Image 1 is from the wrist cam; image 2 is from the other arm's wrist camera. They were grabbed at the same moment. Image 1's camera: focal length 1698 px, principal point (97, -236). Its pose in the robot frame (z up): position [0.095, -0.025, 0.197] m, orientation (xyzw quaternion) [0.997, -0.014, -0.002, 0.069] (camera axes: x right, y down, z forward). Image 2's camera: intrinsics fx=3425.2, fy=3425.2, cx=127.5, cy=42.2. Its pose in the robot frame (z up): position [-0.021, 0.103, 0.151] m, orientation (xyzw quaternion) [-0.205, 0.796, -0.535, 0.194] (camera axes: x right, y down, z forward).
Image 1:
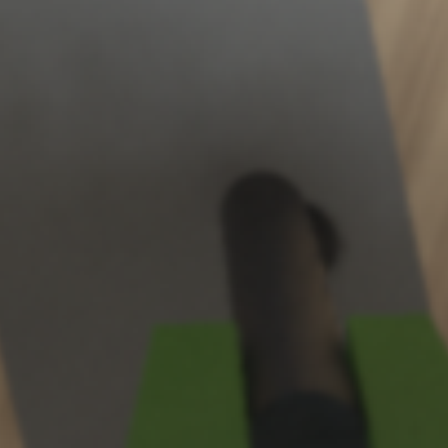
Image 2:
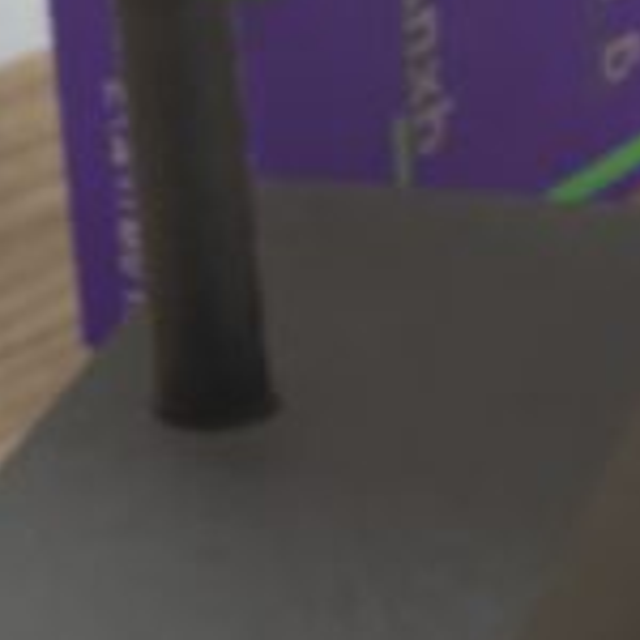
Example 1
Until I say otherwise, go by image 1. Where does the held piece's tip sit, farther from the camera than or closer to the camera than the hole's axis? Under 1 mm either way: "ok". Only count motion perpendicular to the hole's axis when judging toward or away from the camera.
closer
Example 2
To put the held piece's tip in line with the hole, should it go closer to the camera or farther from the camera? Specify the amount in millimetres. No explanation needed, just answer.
farther, 6.3 mm
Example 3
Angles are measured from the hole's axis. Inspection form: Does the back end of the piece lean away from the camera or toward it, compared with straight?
The back end leans 4° toward the camera.
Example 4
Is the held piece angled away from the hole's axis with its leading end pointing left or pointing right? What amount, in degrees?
right, 1°
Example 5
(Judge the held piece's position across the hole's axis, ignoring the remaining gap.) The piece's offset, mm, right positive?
-2.0 mm
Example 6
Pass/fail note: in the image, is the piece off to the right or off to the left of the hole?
Off to the left
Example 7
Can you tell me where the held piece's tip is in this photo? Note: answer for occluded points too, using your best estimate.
(263, 213)
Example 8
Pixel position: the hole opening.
(292, 248)
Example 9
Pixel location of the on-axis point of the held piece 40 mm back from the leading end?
(296, 388)
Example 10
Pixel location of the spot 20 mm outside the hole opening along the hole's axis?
(316, 339)
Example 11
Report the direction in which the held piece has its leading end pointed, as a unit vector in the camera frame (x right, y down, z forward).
[0.03, -0.08, 1.00]
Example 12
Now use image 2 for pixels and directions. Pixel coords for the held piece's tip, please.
(212, 387)
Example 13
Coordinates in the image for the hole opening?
(218, 398)
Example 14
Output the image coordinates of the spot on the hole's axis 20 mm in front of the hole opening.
(197, 165)
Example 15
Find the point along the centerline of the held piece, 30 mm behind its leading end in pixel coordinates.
(176, 33)
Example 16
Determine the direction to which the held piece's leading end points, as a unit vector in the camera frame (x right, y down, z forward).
[0.10, 0.90, 0.41]
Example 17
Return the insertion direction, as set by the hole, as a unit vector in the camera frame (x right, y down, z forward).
[0.09, 0.93, 0.35]
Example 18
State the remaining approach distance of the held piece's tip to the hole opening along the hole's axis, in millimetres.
4.3 mm
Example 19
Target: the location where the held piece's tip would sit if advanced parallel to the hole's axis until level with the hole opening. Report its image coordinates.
(216, 437)
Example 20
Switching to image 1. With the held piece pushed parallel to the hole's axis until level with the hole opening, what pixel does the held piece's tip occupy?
(259, 197)
